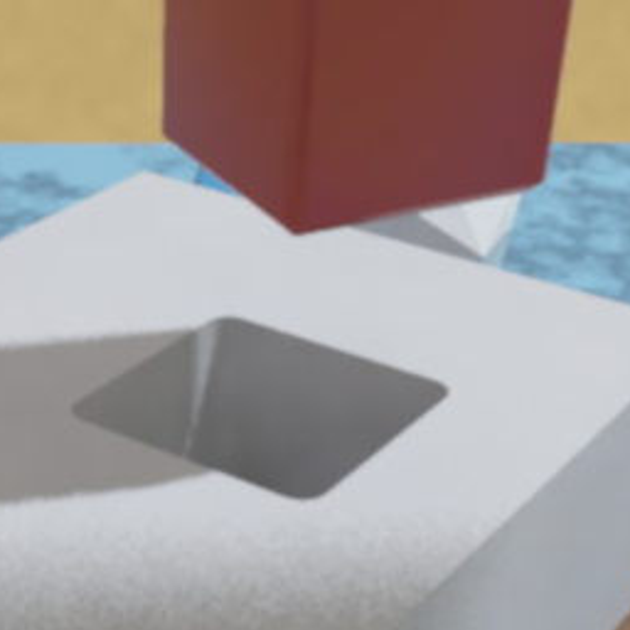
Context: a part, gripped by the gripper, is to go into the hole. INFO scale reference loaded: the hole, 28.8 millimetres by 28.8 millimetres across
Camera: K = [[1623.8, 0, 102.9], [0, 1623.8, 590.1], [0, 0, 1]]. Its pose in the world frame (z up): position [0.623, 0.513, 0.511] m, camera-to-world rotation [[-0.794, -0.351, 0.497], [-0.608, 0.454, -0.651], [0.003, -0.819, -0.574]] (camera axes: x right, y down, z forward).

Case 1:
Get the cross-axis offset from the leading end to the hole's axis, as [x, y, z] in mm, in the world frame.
[3.6, 6.2, 0.0]
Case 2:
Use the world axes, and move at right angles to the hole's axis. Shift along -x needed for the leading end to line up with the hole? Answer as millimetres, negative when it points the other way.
-4
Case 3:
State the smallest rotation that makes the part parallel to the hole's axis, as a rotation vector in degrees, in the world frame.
[1, 0, 0]
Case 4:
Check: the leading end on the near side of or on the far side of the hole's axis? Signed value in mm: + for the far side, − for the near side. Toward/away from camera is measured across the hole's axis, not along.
4
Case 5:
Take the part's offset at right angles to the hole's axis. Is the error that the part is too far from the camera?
Yes
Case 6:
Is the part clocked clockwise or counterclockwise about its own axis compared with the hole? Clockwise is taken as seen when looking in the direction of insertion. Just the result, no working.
clockwise
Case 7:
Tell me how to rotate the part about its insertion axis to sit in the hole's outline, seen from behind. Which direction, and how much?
Counterclockwise, 29 degrees
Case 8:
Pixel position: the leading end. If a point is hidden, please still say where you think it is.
[345, 166]
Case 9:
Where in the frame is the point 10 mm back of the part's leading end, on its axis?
[354, 58]
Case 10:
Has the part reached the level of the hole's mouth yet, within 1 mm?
no
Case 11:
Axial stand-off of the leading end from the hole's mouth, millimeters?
23 mm
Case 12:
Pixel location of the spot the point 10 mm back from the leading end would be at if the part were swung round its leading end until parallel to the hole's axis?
[355, 58]
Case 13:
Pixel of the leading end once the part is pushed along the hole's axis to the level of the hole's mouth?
[325, 386]
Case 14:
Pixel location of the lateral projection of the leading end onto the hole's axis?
[277, 176]
